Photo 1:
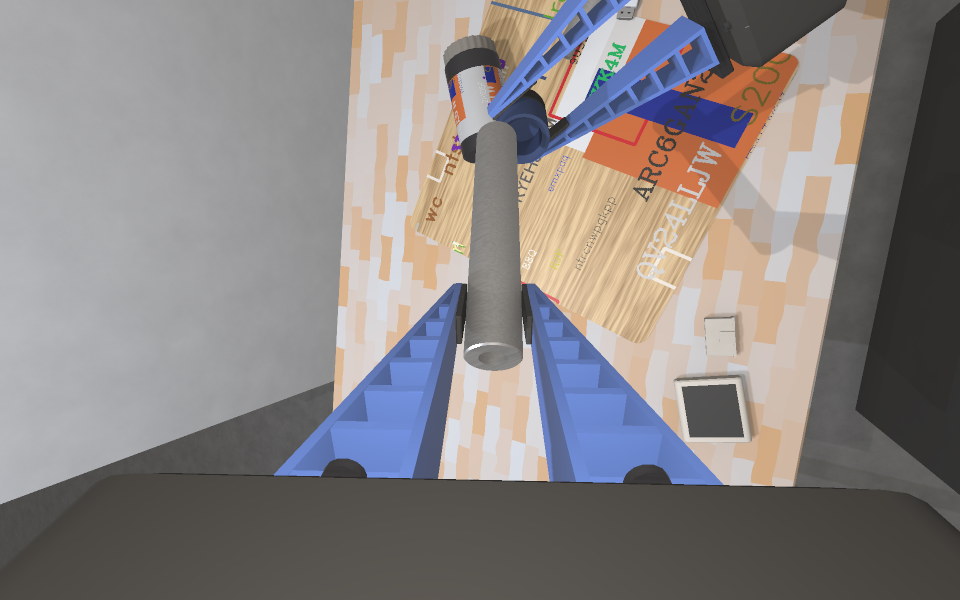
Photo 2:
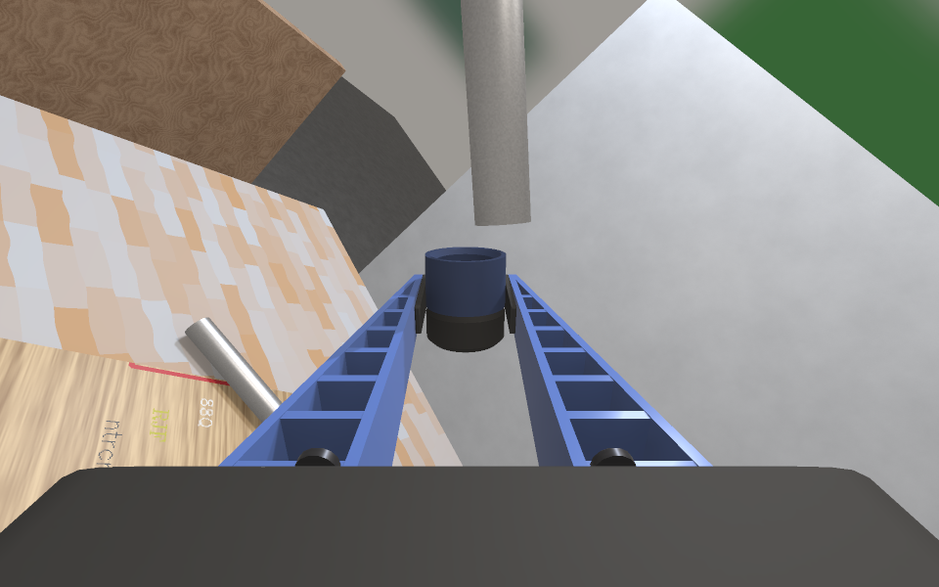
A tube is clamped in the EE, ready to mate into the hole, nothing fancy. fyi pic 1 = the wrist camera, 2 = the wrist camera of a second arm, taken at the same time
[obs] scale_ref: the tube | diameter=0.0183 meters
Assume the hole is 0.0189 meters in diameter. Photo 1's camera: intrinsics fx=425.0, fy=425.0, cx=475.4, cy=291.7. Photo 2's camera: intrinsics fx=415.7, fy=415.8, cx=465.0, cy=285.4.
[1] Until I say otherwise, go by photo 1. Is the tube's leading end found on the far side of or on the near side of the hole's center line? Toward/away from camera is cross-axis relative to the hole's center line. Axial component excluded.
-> near side
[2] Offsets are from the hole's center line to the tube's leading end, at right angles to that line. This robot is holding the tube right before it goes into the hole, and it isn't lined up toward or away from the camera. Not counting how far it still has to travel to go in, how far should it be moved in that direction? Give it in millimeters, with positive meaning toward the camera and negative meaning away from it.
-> -6 mm
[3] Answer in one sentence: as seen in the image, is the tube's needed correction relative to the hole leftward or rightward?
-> Its needed correction is rightward.
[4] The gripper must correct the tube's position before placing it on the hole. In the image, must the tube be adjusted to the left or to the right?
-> To the right
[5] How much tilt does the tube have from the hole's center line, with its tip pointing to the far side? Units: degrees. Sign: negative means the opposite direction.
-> -6
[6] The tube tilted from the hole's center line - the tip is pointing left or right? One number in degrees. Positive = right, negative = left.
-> 1
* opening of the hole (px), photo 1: (522,140)
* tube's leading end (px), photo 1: (496,139)
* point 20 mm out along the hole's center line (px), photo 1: (524,163)
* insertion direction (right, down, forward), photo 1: [0.03, -0.75, 0.66]
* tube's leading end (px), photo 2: (502,223)
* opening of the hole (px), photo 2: (465,253)
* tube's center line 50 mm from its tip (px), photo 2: (494,57)
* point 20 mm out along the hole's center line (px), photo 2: (465,189)
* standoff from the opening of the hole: 9 mm
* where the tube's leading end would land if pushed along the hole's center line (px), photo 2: (502,250)
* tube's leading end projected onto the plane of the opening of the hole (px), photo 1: (496,129)
